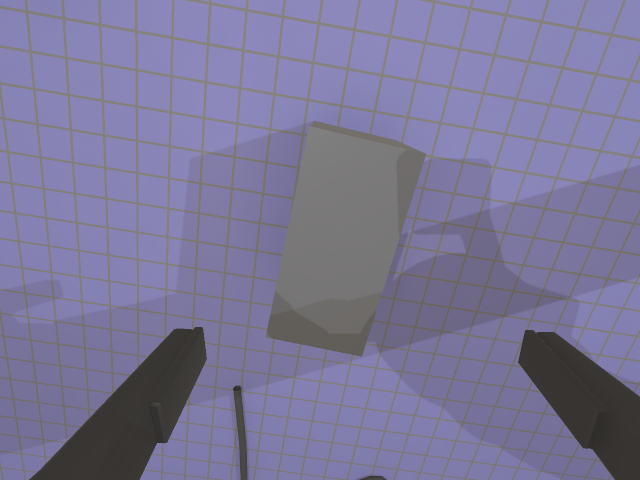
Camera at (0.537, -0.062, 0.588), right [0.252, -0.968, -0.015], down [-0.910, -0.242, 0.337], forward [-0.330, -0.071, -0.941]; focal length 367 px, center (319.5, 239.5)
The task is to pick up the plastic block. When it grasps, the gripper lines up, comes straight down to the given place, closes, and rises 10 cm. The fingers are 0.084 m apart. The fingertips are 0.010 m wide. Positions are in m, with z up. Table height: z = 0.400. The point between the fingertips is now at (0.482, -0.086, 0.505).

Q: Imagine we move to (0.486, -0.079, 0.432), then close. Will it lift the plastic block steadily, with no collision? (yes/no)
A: yes

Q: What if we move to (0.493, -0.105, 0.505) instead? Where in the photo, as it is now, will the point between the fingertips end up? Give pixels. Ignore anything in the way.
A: (443, 326)

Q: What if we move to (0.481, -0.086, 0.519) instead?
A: (366, 384)

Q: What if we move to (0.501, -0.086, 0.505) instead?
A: (384, 281)
